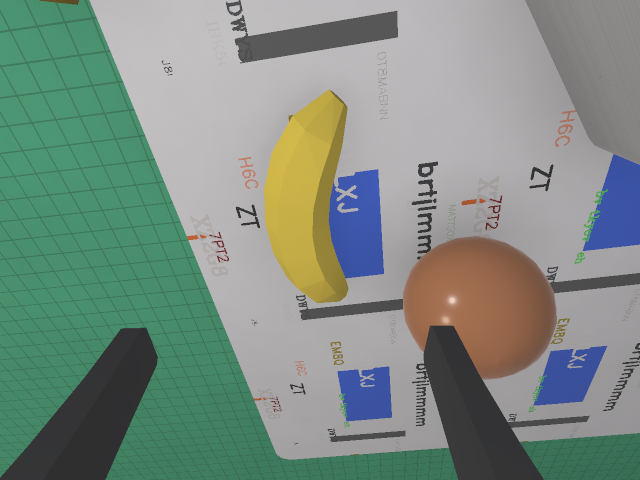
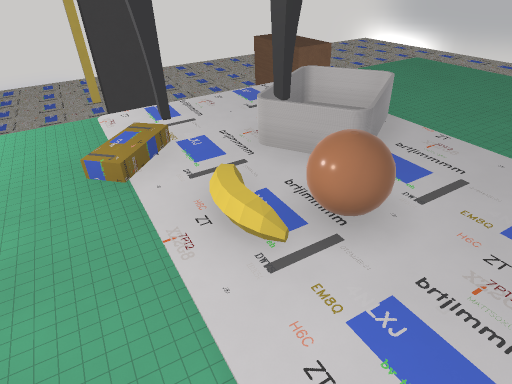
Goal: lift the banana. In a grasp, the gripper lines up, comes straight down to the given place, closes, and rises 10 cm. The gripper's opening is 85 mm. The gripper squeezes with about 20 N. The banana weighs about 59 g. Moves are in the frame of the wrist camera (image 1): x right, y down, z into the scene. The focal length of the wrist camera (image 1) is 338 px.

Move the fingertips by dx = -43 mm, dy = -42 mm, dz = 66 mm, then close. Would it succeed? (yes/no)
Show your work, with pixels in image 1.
Open fingertips: (131, 220) and (299, 219)
Their height above the table: 15 mm
Way in: a finger hits the banana at (309, 235).
Answer: no
